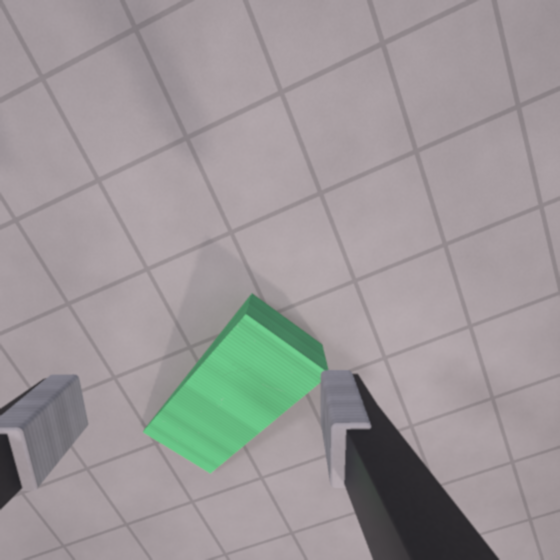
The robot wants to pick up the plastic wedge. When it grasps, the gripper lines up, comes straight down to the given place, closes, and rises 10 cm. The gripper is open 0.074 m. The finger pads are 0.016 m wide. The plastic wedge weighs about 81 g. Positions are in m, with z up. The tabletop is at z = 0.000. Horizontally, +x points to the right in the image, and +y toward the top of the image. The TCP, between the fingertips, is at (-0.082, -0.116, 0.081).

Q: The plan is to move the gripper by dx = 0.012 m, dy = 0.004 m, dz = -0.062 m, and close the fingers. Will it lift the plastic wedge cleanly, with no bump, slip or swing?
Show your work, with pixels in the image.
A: Open fingertips: (178, 315) and (332, 312)
Their height above the table: 0.019 m
Way in: clear.
The fingers overlap it by 0.012 m from their tips.
They meet a corner or a slope.
That's too steep for friction to hold.
Answer: No.
